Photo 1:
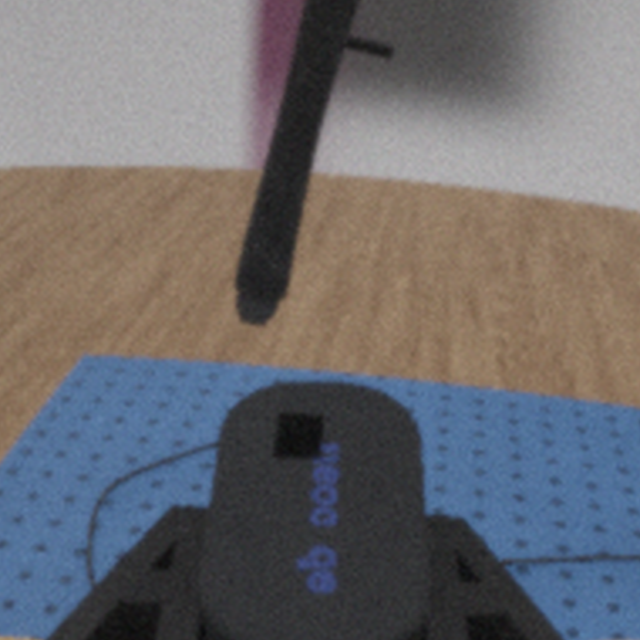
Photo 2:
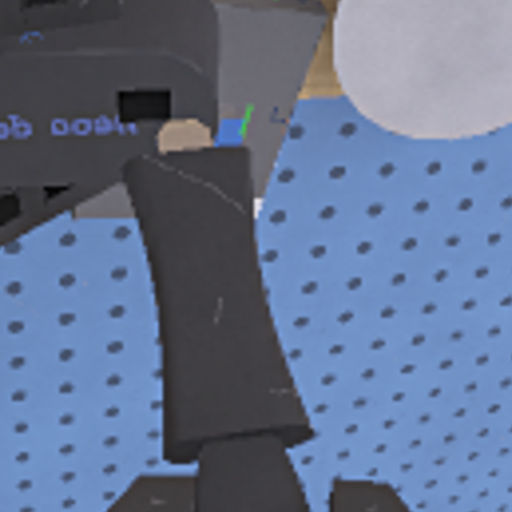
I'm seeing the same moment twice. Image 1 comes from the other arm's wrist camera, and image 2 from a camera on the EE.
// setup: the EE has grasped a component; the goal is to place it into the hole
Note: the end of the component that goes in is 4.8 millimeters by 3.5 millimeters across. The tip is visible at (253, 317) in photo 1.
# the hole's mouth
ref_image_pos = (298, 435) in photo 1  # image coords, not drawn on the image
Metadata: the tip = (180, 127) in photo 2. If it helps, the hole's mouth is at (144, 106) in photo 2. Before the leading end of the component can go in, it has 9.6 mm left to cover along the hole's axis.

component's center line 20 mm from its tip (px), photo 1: (307, 88)
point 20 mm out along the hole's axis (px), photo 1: (305, 242)
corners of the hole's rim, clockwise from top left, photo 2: (117, 90), (170, 89), (171, 121), (118, 122)
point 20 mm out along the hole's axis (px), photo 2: (132, 231)
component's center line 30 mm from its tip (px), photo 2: (229, 394)
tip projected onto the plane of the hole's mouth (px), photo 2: (184, 72)
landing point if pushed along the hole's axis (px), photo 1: (254, 401)

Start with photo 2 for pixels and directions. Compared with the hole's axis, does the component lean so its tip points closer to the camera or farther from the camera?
closer

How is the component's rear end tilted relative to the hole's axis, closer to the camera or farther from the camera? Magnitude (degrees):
farther, 10°

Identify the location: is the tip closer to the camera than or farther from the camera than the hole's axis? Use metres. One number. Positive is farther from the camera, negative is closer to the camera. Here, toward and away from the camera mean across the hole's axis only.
-0.0046

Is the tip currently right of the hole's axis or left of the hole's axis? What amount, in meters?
right, 0.0037 m

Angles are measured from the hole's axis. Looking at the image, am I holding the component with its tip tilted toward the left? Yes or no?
Yes

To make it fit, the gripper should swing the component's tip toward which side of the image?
Right

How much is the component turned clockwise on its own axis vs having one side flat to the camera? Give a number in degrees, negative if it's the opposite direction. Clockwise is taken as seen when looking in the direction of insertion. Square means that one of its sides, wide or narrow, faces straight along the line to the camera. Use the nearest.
6

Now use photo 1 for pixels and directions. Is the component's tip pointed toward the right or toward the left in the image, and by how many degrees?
Toward the left, 11°

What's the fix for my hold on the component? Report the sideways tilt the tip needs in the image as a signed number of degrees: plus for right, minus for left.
11°
